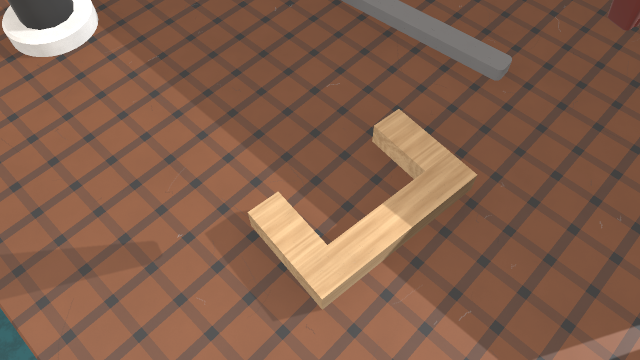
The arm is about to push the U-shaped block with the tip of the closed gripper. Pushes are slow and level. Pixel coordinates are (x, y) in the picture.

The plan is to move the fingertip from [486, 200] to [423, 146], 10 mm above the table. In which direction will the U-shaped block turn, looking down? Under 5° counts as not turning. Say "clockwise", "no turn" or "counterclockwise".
counterclockwise
